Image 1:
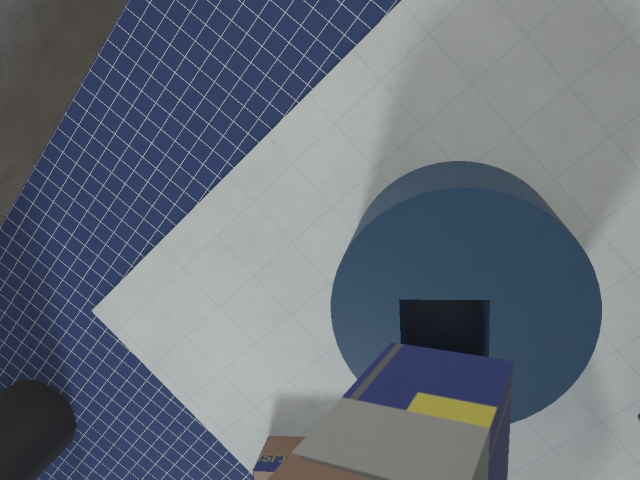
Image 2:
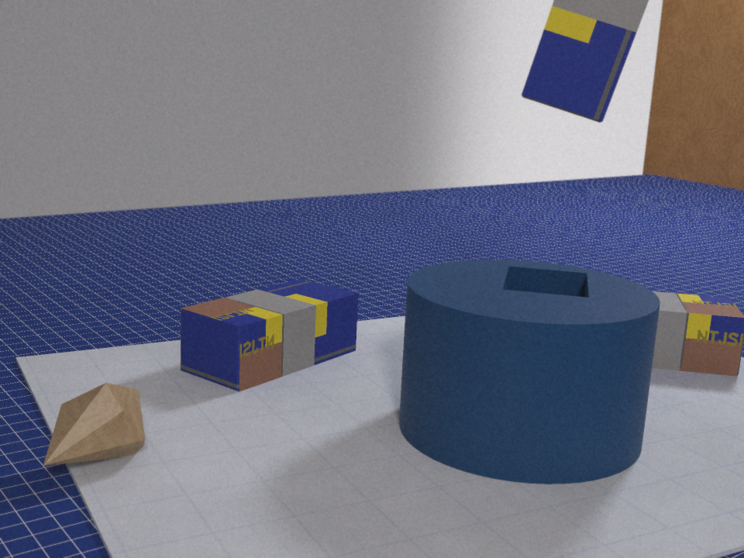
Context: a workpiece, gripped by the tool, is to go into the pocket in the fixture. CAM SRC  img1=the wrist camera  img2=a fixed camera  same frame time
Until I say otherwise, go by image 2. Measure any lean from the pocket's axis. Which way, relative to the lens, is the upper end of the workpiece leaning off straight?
Toward the lens

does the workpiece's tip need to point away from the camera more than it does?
no

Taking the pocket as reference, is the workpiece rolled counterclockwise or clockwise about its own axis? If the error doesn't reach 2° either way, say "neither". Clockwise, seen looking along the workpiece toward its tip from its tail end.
neither

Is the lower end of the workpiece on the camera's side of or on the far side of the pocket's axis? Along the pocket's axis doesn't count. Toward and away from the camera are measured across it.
Camera's side

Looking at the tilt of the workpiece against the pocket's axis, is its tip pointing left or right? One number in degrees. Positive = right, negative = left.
-15

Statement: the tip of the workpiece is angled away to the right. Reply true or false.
false
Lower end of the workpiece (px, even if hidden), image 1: (448, 420)
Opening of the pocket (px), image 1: (444, 350)
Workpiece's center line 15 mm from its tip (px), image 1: (433, 451)
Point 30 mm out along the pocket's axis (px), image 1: (445, 391)
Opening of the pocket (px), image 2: (546, 280)
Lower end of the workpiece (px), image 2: (563, 103)
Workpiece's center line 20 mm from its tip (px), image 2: (581, 51)
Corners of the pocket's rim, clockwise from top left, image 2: (508, 266), (586, 273), (588, 297), (502, 289)
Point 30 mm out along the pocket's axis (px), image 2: (553, 209)
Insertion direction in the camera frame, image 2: [-0.05, 0.97, 0.25]
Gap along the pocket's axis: 73.9 mm
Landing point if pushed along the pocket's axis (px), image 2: (545, 291)
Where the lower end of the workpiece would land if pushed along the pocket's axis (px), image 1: (444, 307)
